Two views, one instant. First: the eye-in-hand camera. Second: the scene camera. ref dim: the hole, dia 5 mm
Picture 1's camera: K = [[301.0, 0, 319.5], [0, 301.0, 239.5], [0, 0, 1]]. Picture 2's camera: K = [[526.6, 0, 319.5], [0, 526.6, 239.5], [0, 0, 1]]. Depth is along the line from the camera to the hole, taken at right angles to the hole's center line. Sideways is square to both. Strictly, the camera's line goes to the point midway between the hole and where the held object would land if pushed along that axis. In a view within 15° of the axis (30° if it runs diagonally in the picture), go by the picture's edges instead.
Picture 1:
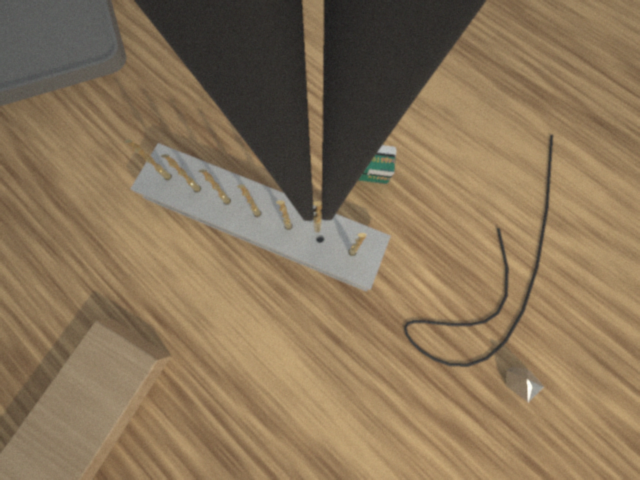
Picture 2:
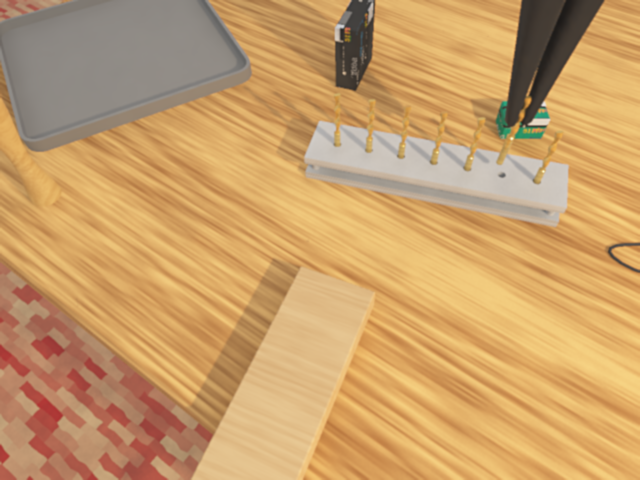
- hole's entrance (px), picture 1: [320, 238]
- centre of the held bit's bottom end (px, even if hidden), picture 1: [317, 229]
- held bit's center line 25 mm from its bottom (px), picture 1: [317, 219]
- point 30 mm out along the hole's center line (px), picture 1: [320, 224]
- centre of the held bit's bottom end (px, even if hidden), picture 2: [499, 162]
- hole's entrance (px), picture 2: [501, 174]
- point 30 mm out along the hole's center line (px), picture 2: [515, 138]
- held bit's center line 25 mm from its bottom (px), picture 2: [511, 134]
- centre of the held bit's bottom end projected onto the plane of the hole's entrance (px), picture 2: [496, 169]
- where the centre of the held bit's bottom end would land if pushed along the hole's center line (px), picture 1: [317, 232]
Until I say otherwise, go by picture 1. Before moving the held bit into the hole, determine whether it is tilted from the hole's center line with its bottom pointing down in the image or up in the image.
up
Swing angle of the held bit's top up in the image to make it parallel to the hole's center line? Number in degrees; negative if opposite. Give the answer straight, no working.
4
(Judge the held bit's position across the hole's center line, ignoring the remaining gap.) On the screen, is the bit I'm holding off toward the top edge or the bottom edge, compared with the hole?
top
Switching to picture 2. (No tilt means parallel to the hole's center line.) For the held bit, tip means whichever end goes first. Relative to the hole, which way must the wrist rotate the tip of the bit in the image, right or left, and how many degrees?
Right, 3 degrees
